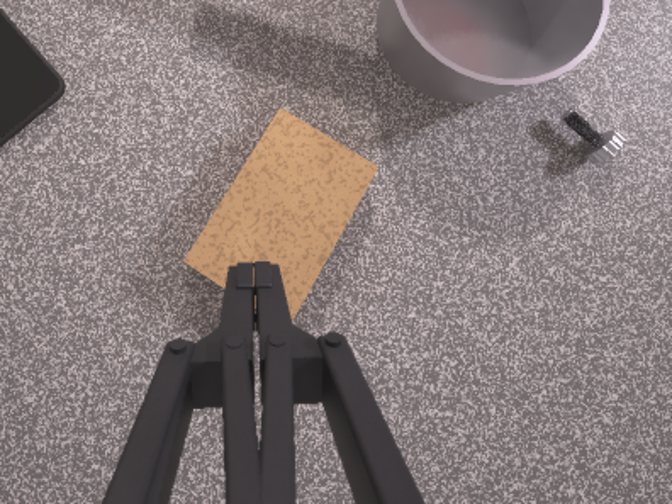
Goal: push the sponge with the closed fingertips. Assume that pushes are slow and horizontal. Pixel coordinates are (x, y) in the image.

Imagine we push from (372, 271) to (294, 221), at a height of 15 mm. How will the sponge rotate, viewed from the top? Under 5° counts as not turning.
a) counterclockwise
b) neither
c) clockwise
b
